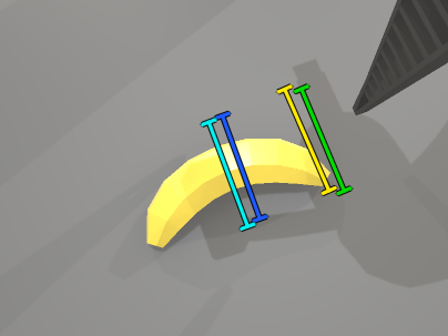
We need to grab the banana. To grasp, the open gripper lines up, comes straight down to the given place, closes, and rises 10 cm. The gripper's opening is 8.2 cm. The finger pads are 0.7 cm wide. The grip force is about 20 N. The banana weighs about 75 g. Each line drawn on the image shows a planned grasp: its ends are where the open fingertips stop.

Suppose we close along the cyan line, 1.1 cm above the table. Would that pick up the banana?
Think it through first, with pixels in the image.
Open fingertips: [208, 122] and [247, 226]
Way in: clear.
The fingers overlap it by 1.8 cm from their tips.
Width at the pads: 3.3 cm
Once gripped, the pads press on it head-on.
Weight: about 75 g
Center of mass: [229, 177], 0.8 cm horizontally from the middle of where it's gripped
The pads can hold that.
Answer: Yes
